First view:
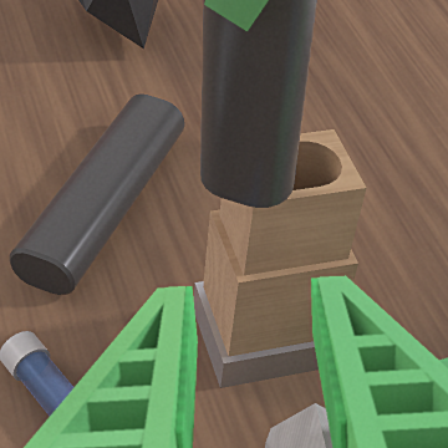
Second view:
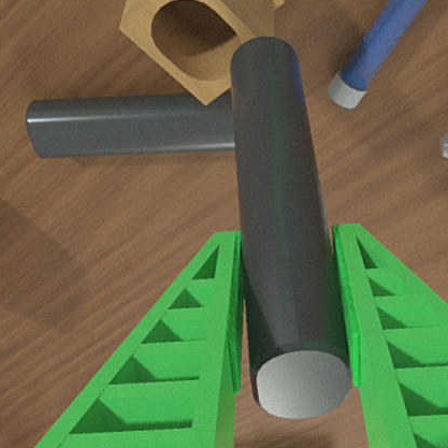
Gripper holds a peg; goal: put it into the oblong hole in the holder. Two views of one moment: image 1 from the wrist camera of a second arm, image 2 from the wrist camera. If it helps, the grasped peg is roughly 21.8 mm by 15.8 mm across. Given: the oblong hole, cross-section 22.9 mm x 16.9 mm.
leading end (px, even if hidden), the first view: (246, 181)
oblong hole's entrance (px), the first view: (295, 165)
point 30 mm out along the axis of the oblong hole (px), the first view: (314, 60)
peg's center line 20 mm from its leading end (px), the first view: (251, 115)
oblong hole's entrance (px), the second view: (197, 41)
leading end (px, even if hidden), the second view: (264, 75)
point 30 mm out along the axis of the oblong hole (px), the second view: (186, 121)
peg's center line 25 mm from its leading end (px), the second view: (273, 144)
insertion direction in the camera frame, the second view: [0.02, -0.72, 0.69]
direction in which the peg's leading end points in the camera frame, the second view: [-0.06, -0.73, 0.68]
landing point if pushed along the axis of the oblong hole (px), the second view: (265, 65)
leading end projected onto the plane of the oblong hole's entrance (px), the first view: (245, 194)
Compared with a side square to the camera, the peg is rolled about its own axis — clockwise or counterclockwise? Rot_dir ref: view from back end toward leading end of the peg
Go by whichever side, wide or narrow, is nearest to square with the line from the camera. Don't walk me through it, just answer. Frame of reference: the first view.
clockwise
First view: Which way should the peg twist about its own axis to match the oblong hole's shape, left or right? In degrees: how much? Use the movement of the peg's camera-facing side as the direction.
37.3° right
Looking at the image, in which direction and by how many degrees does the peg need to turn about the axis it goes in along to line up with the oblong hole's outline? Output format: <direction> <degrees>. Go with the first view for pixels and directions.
counterclockwise 37.3
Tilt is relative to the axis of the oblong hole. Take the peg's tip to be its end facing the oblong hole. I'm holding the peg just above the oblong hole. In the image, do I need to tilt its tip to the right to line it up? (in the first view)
No
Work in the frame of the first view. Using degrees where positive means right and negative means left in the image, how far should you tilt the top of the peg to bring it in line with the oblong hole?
2.2°
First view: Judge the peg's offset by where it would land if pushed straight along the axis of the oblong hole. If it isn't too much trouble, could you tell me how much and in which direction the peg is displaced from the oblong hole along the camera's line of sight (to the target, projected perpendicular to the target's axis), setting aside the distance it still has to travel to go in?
12.9 mm toward the camera
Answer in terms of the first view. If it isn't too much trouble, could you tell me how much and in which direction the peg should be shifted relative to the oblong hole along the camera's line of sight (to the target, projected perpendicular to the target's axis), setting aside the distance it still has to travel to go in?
12.9 mm away from the camera
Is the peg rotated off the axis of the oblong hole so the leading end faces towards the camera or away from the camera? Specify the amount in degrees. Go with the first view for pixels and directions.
3.9° away
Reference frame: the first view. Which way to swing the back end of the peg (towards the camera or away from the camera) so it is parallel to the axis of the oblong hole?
away
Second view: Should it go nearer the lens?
Yes
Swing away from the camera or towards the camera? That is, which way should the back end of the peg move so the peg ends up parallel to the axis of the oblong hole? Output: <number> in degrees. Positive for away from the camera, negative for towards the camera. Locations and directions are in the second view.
-0.5
